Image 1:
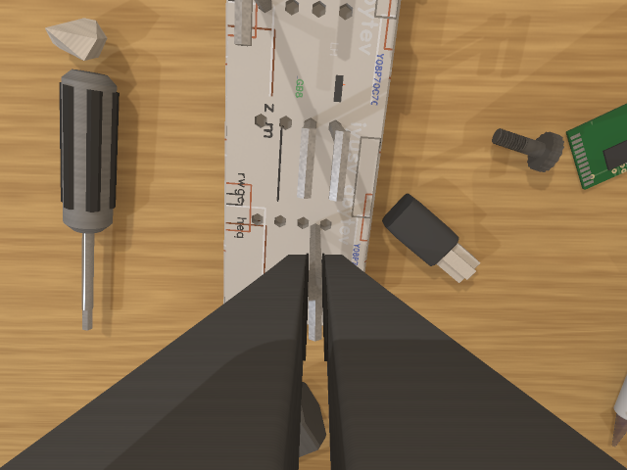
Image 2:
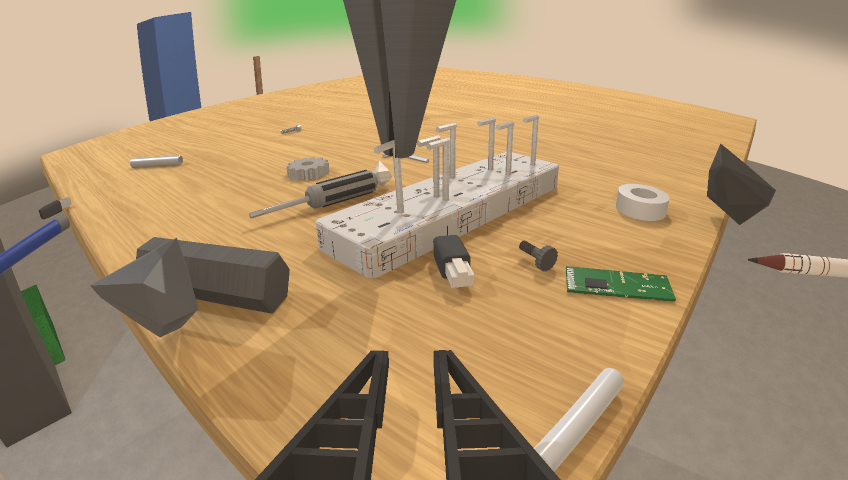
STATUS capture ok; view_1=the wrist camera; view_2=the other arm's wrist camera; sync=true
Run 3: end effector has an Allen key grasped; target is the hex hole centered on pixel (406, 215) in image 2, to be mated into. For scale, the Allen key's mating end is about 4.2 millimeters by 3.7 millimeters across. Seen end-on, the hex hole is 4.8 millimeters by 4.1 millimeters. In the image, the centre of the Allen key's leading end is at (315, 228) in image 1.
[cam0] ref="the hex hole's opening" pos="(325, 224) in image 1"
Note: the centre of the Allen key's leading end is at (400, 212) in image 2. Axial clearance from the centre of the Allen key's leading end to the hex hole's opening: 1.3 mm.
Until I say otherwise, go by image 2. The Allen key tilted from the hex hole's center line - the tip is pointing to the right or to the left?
right

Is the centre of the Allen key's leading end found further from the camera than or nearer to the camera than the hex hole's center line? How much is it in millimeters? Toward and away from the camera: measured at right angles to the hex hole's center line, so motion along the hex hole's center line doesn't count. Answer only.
1.9 mm further

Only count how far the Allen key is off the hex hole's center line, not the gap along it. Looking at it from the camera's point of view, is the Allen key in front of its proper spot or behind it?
behind

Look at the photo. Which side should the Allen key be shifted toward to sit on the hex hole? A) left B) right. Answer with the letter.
B

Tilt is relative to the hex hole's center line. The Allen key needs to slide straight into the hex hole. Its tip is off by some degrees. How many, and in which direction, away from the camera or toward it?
2 degrees, away from the camera.

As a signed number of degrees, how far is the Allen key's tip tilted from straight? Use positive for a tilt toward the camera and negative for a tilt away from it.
-2°
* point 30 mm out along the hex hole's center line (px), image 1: (328, 255)
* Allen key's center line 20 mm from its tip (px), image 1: (315, 251)
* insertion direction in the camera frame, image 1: [0.00, -0.33, 0.94]
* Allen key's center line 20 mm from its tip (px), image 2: (398, 181)
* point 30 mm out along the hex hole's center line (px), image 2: (405, 167)
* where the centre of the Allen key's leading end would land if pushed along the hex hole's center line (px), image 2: (400, 214)
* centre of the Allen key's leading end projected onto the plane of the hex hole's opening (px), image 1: (315, 227)

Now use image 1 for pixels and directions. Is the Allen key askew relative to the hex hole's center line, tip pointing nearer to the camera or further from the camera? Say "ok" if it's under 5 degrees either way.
ok

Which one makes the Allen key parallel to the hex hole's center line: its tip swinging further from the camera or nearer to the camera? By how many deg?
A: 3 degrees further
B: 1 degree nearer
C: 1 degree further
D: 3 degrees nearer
A
